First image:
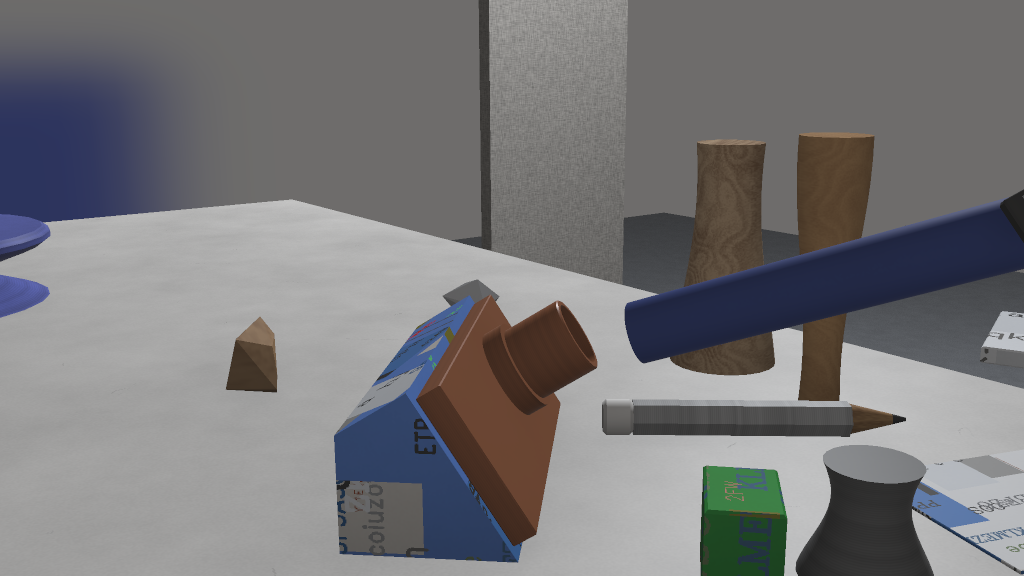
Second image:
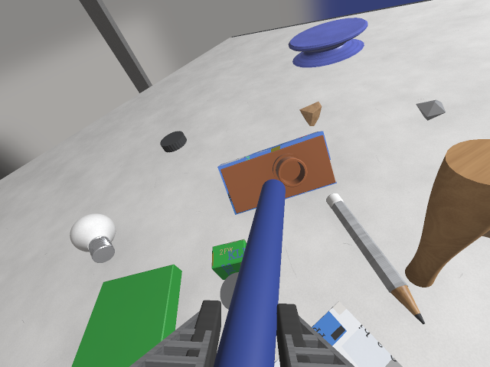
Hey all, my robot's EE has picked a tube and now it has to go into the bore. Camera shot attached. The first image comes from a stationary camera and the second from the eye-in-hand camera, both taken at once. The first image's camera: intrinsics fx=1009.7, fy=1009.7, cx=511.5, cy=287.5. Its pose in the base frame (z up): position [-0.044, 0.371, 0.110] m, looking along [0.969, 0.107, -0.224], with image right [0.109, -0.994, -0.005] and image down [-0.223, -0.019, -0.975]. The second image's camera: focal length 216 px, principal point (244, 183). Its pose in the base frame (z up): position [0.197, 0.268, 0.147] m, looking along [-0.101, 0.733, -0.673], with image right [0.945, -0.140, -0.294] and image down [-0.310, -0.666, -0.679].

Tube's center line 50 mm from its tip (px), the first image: (840, 279)

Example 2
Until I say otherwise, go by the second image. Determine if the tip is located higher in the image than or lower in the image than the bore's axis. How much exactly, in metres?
Lower, 0.0089 m
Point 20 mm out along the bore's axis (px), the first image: (643, 296)
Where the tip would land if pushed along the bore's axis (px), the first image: (582, 363)

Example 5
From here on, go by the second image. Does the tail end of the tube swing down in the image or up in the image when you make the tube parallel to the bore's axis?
Up

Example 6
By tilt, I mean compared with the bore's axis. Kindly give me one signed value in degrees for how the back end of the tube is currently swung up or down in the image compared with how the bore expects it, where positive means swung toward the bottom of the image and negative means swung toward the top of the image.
+15°
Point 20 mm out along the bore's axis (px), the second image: (298, 177)

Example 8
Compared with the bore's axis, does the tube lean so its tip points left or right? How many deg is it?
Right, 9°
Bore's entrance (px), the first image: (577, 333)
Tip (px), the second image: (273, 189)
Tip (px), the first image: (636, 332)
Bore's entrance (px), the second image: (292, 172)
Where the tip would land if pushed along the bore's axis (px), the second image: (271, 184)
